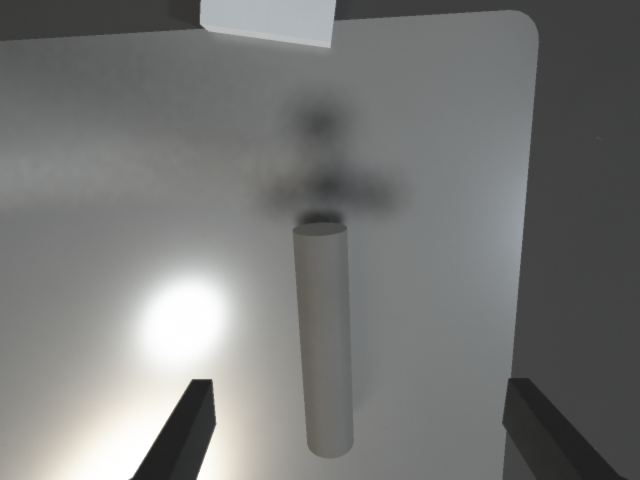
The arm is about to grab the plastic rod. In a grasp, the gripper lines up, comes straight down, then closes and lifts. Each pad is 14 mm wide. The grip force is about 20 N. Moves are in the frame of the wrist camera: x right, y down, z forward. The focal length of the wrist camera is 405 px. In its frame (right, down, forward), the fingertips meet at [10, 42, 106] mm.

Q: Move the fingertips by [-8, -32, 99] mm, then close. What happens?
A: It slips out as the fingers close.
